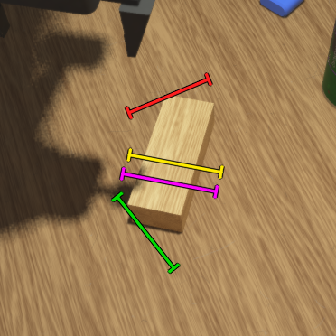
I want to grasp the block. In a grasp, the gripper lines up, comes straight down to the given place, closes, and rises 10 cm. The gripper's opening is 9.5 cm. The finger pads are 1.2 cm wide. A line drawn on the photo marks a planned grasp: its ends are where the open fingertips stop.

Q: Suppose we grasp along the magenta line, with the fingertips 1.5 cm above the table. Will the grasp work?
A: Yes.
